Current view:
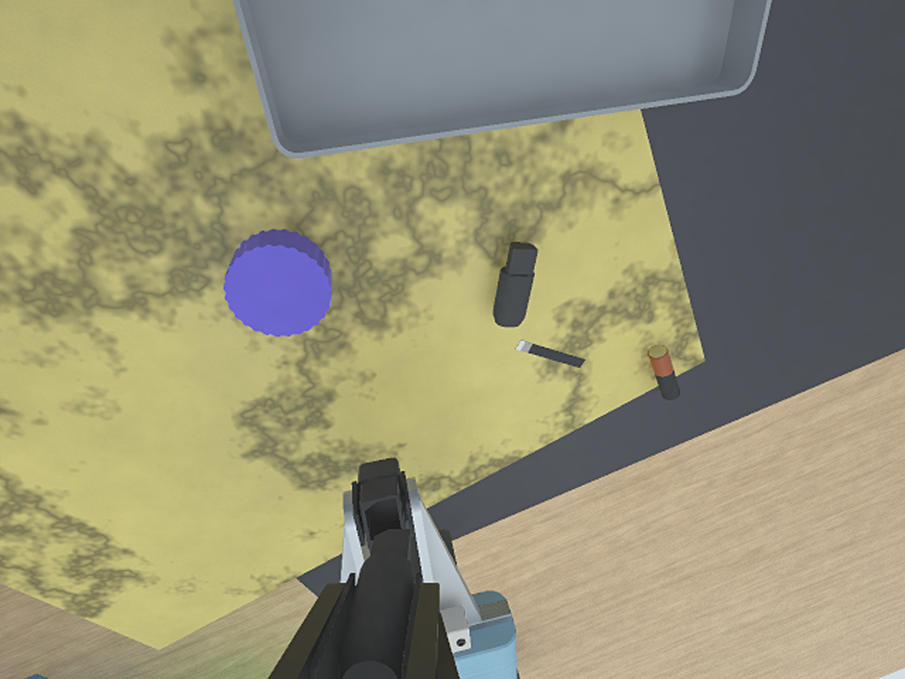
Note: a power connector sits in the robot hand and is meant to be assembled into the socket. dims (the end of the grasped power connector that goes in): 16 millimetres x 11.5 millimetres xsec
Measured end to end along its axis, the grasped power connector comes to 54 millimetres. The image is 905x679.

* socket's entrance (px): (383, 522)
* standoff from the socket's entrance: 29.4 mm
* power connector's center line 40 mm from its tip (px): (377, 646)
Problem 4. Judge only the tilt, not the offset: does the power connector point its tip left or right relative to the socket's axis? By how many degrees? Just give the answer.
right, 7 degrees
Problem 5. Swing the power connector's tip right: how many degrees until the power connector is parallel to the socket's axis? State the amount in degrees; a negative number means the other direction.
-7
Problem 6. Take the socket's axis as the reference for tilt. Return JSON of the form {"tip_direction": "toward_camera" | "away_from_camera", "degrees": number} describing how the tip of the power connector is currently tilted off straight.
{"tip_direction": "toward_camera", "degrees": 3}
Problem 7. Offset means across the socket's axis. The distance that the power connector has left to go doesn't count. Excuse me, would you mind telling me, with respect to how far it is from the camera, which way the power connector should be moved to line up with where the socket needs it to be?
Farther from the camera
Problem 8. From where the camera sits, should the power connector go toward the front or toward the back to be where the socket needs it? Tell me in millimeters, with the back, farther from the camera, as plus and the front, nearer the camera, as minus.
+3.9 mm
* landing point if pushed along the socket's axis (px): (390, 511)
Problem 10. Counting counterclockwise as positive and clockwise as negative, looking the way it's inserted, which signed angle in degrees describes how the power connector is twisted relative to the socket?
-9°
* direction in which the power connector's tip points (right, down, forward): [-0.03, -0.15, 0.99]
